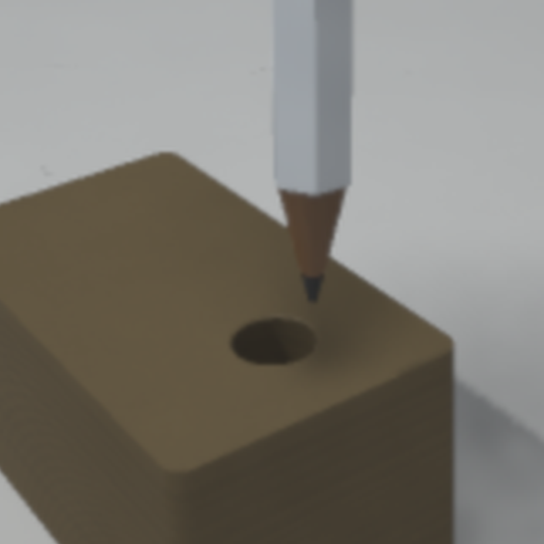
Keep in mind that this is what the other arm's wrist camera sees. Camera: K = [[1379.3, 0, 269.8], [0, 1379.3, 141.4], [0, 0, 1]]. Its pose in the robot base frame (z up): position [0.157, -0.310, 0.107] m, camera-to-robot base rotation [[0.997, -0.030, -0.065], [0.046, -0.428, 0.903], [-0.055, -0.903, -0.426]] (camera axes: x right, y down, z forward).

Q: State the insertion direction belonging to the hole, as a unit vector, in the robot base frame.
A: [0.00, 0.00, -1.00]
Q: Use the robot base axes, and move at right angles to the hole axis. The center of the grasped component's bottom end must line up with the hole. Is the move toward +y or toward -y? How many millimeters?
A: +y, 9.0 mm
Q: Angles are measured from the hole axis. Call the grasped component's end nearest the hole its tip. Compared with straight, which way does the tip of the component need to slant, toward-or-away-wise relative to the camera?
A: Away from the camera
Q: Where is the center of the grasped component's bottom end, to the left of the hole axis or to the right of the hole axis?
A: Right
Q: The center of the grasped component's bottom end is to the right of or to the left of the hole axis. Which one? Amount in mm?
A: Right, 4.4 mm
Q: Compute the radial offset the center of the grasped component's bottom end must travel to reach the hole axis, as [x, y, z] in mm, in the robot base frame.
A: [-5.0, 9.0, 0.0]
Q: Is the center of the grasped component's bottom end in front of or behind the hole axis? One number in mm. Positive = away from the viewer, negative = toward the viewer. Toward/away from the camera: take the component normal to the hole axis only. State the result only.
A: -9.3
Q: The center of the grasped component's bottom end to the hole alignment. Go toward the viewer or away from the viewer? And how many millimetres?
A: Away, 9.3 mm
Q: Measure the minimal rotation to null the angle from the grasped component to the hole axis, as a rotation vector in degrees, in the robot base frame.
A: [5, -2, 0]
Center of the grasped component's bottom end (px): (312, 301)
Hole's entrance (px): (274, 339)
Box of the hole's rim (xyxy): [231, 316, 317, 364]
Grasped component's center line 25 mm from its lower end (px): (311, 69)
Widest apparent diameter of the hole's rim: 86 px
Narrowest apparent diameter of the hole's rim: 47 px
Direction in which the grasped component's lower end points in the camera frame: [0.02, 0.94, 0.34]
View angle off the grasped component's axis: 63°
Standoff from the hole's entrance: 10.5 mm
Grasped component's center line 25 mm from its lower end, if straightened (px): (301, 77)
